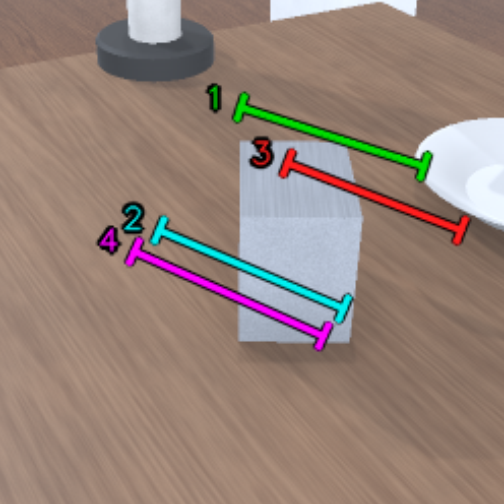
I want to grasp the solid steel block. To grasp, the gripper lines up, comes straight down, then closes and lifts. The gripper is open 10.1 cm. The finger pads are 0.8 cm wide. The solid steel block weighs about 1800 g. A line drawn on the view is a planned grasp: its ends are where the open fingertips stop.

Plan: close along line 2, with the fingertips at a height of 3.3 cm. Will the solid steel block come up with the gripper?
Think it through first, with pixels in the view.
Open fingertips: [159, 230] and [343, 308]
Way in: clear.
The fingers overlap it by 3.3 cm from their tips.
They meet a corner or a slope.
That's too steep for friction to hold.
Answer: No.
